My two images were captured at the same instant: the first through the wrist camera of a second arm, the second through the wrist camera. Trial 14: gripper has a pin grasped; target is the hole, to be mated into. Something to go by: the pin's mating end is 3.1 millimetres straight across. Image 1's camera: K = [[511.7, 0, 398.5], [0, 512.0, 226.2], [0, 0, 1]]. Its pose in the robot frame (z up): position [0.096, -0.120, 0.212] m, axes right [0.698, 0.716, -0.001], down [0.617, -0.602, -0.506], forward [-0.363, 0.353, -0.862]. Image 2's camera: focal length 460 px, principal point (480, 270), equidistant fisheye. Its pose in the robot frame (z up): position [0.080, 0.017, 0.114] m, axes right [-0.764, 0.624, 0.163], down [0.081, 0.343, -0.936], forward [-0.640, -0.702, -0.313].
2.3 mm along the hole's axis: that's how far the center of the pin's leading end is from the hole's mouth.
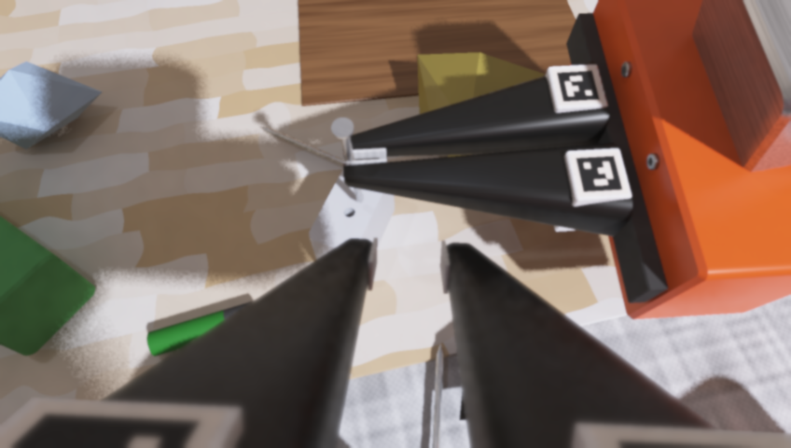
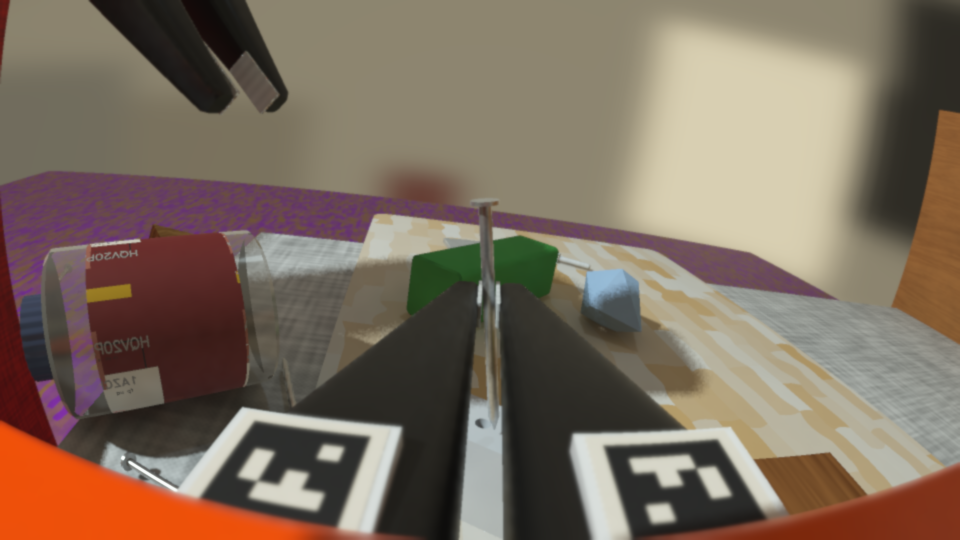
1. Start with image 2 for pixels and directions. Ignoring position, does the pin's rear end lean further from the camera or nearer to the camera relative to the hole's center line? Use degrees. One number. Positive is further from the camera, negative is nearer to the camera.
0
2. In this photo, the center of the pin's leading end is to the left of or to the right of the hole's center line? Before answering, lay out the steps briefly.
Tip at (494, 429), hole at (482, 423)
Gap along the axis ≈ 2.3 mm
Pushed straight in, it lands at (492, 435)
Its miss has a component of 12.4 px to the right
Scale that way ≈ 3.53 px/mm
Offset = 12.4 / 3.53 = 3.5 mm
=> Right
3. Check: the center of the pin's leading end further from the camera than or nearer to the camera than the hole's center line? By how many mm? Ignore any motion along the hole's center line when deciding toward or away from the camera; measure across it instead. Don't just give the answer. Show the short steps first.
Image 2: tip at (494, 429), hole at (482, 423)
Image 1: tip at (361, 202), hole at (349, 212)
Let g be the gap along the axis, d the offset away from image 2's camera, and s the offset to the right in image 2
s ≈ 3.5 mm
In image 2 it looks -1.0 mm out along the axis: 0.8 g + 0.6 d - 0.01 s = -1.0
In image 1 it looks 5.3 mm across the axis (right is positive): -0.97 d + 0.24 s = 5.3
Solving: g = 2.2 mm, d = -4.6 mm
=> Nearer, 4.6 mm
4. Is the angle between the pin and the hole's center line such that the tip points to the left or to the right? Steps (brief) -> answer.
Tip at (494, 429)
50 mm back along its center line: (487, 253)
If it were straight, that would be at (532, 258)
The difference has a component of 45.2 px to the left
At about 4.29 px/mm, that's 45.2 / 4.29 = 10.5 mm
Its rear end leans asin(10.5 / 50) = 12° that way, so its tip points to the right
=> Right
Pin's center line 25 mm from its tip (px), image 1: (355, 178)
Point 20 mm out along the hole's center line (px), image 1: (345, 184)
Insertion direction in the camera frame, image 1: [0.00, 0.51, 0.86]
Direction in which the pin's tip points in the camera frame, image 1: [0.02, 0.31, 0.95]
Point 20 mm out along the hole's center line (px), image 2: (495, 365)
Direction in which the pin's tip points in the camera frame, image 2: [0.05, 0.96, 0.28]
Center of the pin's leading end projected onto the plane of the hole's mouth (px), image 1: (361, 205)
